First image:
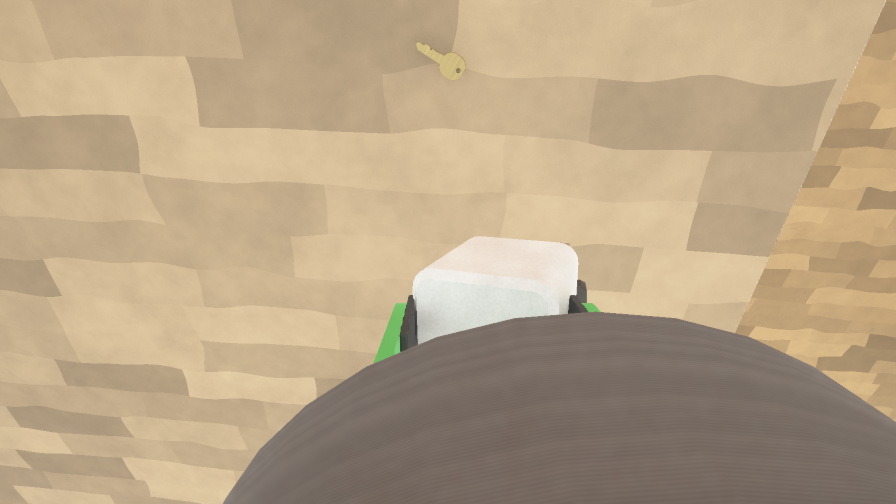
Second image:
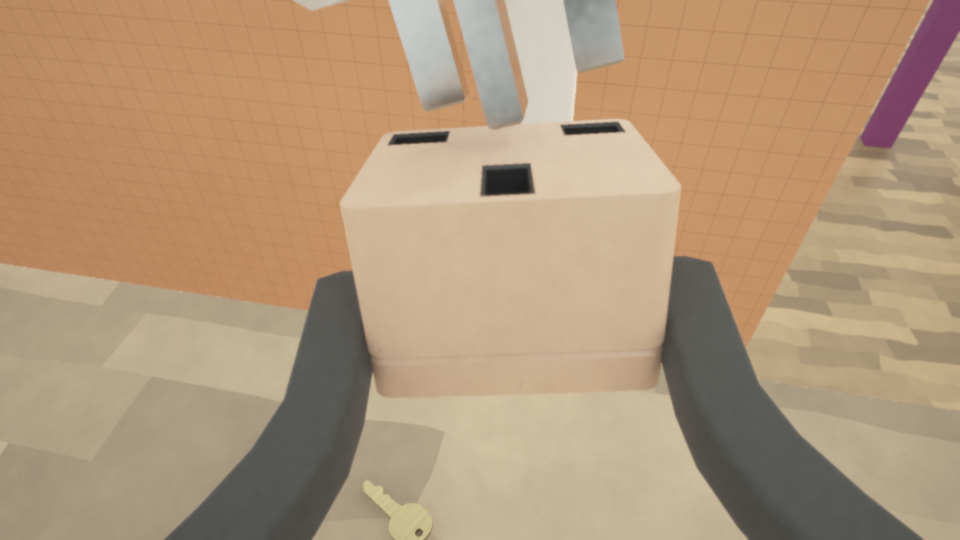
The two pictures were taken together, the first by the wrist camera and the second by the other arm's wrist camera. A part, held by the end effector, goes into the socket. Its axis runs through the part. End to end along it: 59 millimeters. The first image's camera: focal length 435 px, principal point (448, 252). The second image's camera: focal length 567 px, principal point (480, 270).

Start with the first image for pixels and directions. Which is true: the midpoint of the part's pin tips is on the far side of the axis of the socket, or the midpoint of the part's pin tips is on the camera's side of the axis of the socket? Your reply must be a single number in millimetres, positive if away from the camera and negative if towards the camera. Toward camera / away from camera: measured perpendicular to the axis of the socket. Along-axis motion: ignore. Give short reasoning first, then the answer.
The first image: tip at (529, 269), socket at (527, 293)
The second image: tip at (515, 102), socket at (505, 155)
Let g be the gap along the axis, d the offset away from the first image's camera, and s the offset to the right in the first image
s ≈ 0.3 mm
In the first image it looks -8.8 mm out along the axis: 0.34 g + 0.94 d = -8.8
In the second image it looks 6.5 mm out along the axis: 0.95 g - 0.3 d - 0.03 s = 6.5
Solving: g = 3.5 mm, d = -10.6 mm
Answer: -10.6

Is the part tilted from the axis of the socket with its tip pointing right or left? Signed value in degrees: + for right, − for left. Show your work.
Tip at (529, 269)
30 mm back along its center line: (507, 297)
If it were straight, that would be at (528, 298)
The difference has a component of 20.3 px left
At about 3.29 px/mm, that's 20.3 / 3.29 = 6.2 mm
Its tail end leans asin(6.2 / 30) = 12° that way, so its tip points right
Answer: +12

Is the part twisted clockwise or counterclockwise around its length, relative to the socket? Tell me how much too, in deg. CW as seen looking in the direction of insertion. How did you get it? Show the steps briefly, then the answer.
Across its tip, its midline runs from (492, 266) to (568, 274)
Matched to the socket, that would run from (492, 270) to (568, 269)
So it's rolled about 7° clockwise
Answer: Clockwise, 7°

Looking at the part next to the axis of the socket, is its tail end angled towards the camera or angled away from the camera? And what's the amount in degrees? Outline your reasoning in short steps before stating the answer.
Tip at (529, 269)
30 mm back along its center line: (507, 297)
If it were straight, that would be at (528, 298)
The difference has a component of 1.3 px away from the camera
At about 3.06 px/mm, that's 1.3 / 3.06 = 0.4 mm
Its tail end leans asin(0.4 / 30) = 1° that way, so its tip points towards the camera
Answer: Away, 1°
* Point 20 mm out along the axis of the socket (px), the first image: (526, 313)
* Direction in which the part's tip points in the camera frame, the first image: [0.38, -0.25, 0.89]
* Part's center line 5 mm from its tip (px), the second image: (505, 62)
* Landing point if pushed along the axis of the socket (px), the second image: (516, 130)
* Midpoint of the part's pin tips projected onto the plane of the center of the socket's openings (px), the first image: (529, 267)
